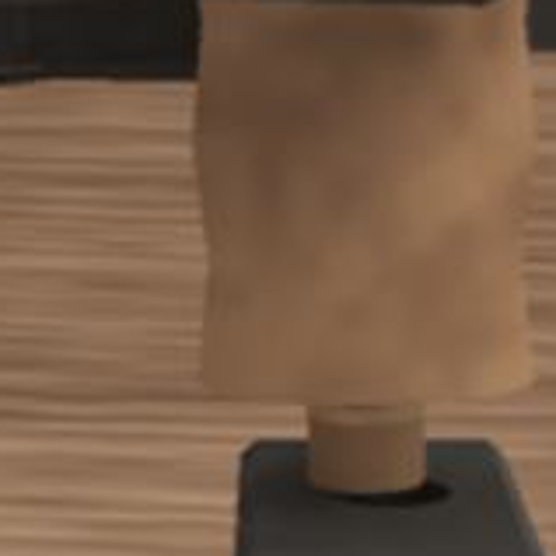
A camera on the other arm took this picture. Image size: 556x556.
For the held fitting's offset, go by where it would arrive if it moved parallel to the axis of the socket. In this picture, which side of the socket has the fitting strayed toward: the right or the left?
It has strayed toward the left.
